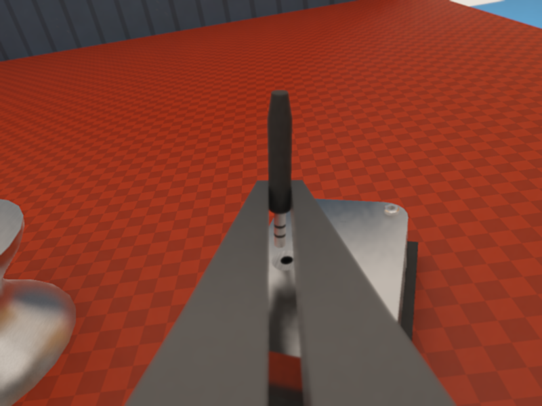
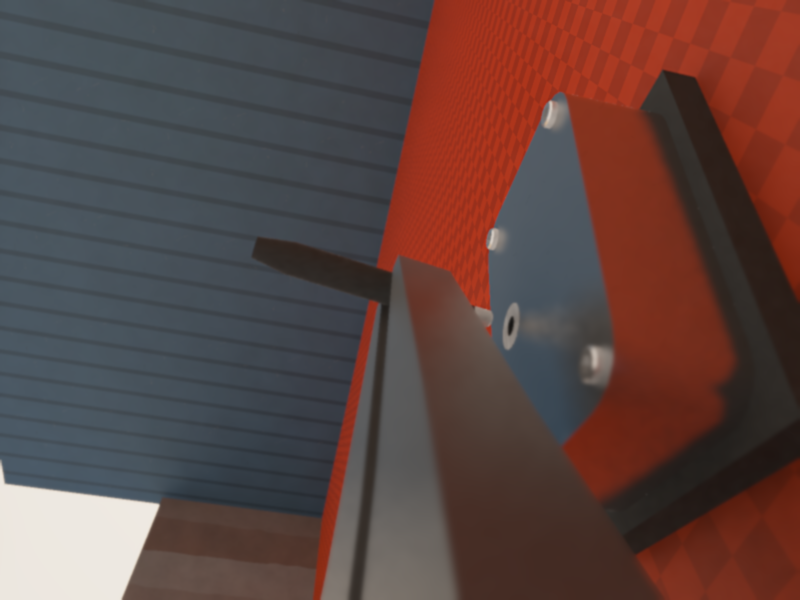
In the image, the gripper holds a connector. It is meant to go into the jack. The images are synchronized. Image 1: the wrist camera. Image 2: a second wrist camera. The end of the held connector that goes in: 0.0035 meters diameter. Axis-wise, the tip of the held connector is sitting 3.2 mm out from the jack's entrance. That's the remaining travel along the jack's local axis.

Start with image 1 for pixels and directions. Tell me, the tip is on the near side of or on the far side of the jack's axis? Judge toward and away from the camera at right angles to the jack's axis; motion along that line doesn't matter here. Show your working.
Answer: Image 1: tip at (279, 245), jack at (286, 260)
Image 2: tip at (490, 319), jack at (510, 326)
Let g be the gap along the axis, d the offset away from image 1's camera, and s the offset to the right in image 1
s ≈ -1.3 mm
In image 1 it looks 4.8 mm out along the axis: 0.76 g + 0.65 d = 4.8
In image 2 it looks 4.2 mm out along the axis: 0.95 g + 0.27 d - 0.14 s = 4.2
Solving: g = 3.2 mm, d = 3.7 mm
=> far side
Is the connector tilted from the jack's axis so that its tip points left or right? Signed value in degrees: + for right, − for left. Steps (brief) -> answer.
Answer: Tip at (279, 245)
30 mm back along its center line: (279, 158)
If it were straight, that would be at (264, 160)
The difference has a component of 15.1 px right
At about 3.66 px/mm, that's 15.1 / 3.66 = 4.1 mm
Its tail end leans asin(4.1 / 30) = 8° that way, so its tip points left
=> -8
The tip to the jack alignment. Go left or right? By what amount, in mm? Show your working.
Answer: Tip at (279, 245), jack at (286, 260)
Gap along the axis ≈ 3.2 mm
Pushed straight in, it lands at (281, 253)
Its miss has a component of 4.3 px left
Scale that way ≈ 3.2 px/mm
Offset = 4.3 / 3.2 = 1.3 mm
=> 1.3 mm right
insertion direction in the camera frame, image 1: [0.15, 0.83, 0.54]
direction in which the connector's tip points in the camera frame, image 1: [0.02, 0.85, 0.53]
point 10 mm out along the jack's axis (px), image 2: (461, 317)
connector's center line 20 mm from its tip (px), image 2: (397, 291)
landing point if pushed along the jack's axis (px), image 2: (505, 322)
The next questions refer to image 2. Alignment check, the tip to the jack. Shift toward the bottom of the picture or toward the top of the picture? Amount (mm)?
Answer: 0.5 mm down
